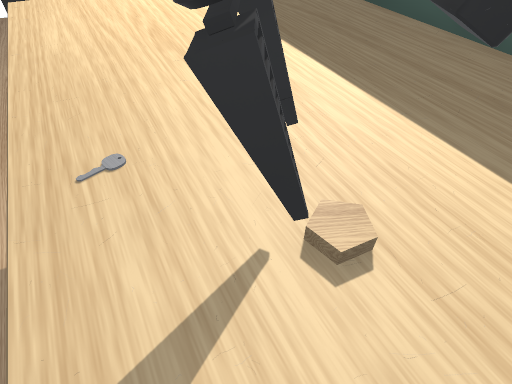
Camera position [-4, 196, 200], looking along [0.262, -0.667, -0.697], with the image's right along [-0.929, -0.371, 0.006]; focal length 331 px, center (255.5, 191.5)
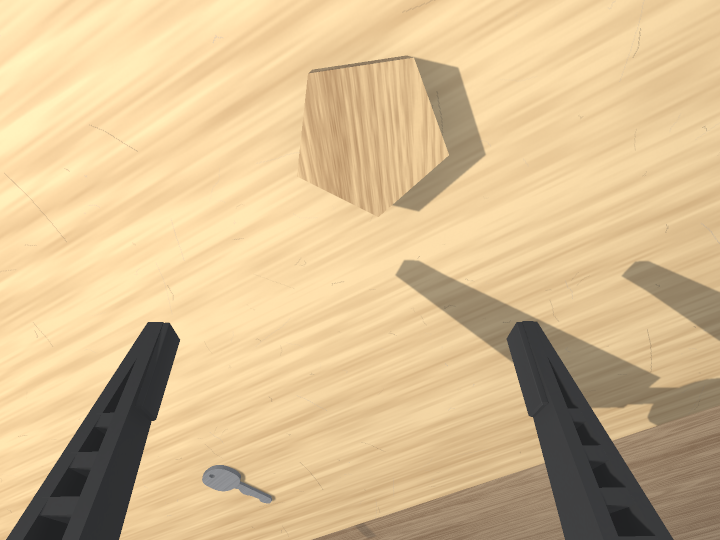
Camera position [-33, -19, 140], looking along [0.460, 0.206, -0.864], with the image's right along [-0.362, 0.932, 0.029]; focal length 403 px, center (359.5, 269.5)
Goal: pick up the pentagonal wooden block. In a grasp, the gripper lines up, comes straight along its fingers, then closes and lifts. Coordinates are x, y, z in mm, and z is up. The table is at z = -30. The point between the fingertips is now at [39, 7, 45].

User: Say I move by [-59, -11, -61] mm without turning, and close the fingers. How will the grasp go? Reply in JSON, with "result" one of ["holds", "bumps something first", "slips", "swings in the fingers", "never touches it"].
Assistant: {"result": "holds"}
